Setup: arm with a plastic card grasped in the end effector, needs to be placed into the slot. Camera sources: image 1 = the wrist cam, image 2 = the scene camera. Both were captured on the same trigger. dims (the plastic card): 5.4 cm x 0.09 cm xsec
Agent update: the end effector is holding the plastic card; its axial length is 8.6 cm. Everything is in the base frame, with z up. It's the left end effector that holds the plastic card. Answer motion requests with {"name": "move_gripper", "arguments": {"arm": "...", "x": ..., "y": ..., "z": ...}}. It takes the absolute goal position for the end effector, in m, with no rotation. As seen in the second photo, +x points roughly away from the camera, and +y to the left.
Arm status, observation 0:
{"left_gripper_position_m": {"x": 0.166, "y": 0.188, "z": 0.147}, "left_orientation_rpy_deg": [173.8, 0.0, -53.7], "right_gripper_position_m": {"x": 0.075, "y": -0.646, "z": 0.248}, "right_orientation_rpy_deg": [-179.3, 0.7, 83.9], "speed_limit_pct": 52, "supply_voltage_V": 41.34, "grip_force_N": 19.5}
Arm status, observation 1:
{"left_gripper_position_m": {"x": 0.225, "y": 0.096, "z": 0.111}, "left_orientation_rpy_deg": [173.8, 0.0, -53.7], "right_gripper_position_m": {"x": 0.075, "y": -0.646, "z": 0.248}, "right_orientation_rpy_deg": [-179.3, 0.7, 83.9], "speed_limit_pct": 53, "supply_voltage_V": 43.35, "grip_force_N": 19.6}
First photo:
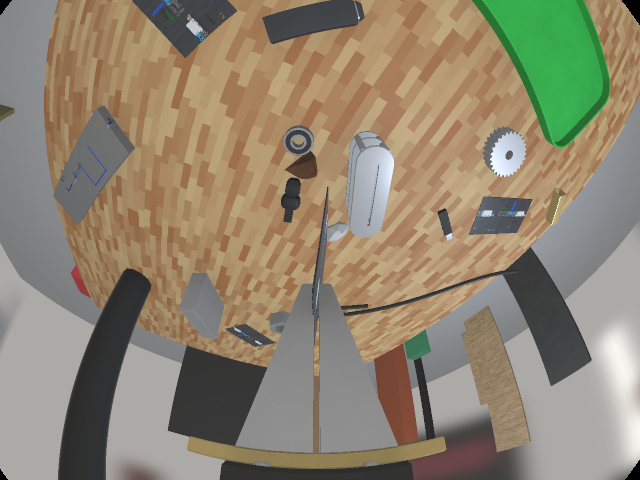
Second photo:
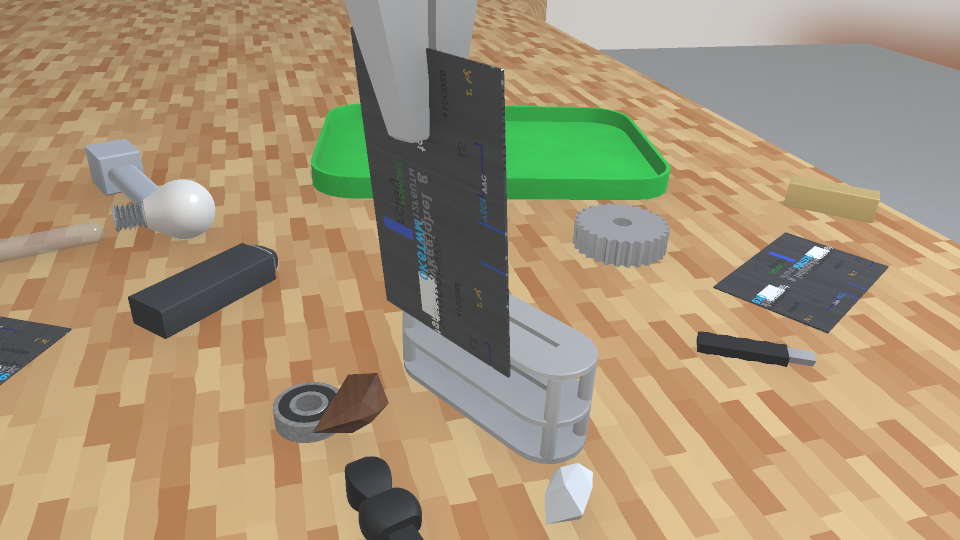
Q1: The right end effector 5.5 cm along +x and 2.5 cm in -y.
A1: {"name": "move_gripper", "arguments": {"arm": "right", "x": 0.130, "y": -0.671, "z": 0.248}}

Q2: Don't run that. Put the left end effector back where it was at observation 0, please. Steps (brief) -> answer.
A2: Now at {"x": 0.225, "y": 0.096, "z": 0.111}
Move by {"x": -0.059, "y": 0.092, "z": 0.036}
x: 0.225 - 0.059 = 0.166
y: 0.096 + 0.092 = 0.188
z: 0.111 + 0.036 = 0.147
=> {"name": "move_gripper", "arguments": {"arm": "left", "x": 0.166, "y": 0.188, "z": 0.147}}

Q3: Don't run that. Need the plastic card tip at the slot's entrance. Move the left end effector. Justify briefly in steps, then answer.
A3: Now at {"x": 0.225, "y": 0.096, "z": 0.111}
Move by {"x": 0.030, "y": -0.021, "z": -0.011}
x: 0.225 + 0.030 = 0.255
y: 0.096 - 0.021 = 0.075
z: 0.111 - 0.011 = 0.100
=> {"name": "move_gripper", "arguments": {"arm": "left", "x": 0.255, "y": 0.075, "z": 0.100}}
